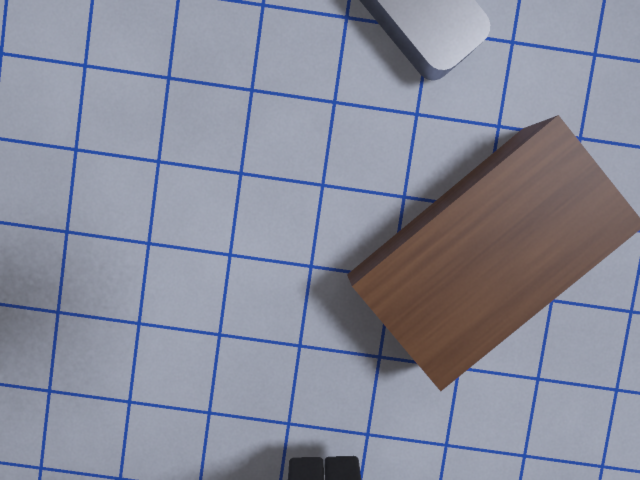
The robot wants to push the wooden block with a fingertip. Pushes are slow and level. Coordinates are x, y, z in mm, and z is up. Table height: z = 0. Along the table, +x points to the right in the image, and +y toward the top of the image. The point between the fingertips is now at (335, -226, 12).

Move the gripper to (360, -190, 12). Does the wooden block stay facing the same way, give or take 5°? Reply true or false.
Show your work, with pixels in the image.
The push goes from (324, 476) to (427, 332).
In the image, it goes mostly up.
The center of mass is at (484, 251).
The push's line passes through the center of mass.
Pushing up, through the center of mass, slides it with almost no turn.
Answer: true

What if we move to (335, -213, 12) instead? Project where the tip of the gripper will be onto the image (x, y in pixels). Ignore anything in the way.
(324, 426)
